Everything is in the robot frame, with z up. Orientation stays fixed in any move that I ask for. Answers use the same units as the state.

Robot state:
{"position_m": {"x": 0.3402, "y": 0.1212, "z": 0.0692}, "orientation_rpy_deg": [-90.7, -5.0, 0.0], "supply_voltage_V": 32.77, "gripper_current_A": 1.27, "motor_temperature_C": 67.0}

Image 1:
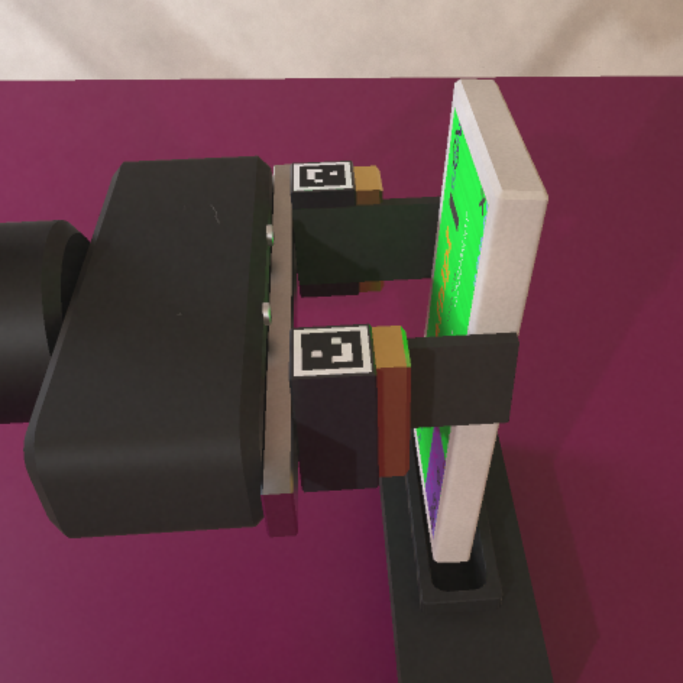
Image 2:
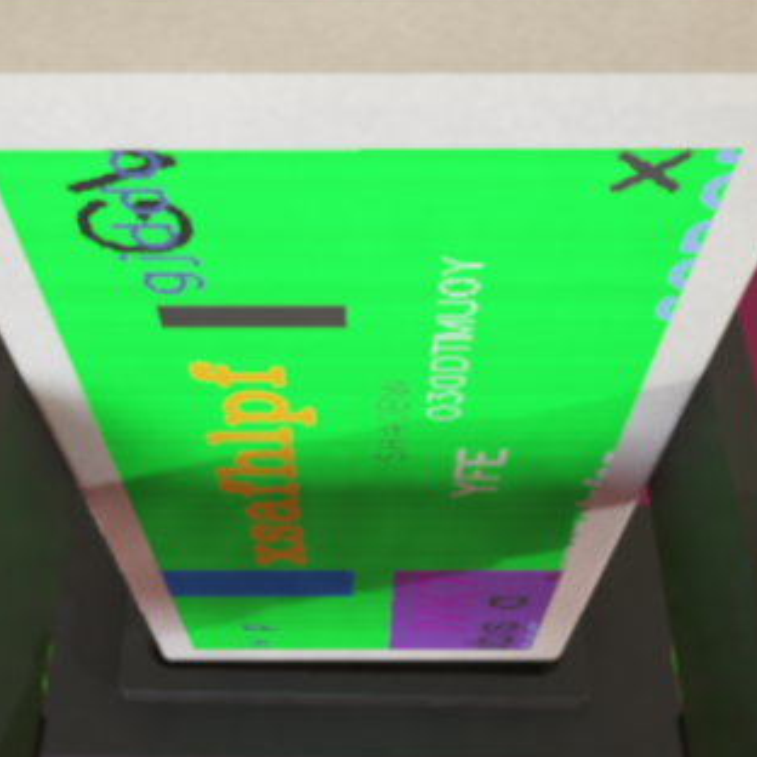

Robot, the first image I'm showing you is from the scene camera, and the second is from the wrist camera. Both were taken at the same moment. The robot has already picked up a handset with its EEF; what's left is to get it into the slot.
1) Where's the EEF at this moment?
{"x": 0.3402, "y": 0.1212, "z": 0.0692}

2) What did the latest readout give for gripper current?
1.27 A

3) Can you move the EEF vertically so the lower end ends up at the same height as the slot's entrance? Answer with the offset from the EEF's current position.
{"x": 0.0000, "y": 0.0000, "z": -0.0064}

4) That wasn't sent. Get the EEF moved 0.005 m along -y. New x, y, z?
{"x": 0.3402, "y": 0.1162, "z": 0.0692}
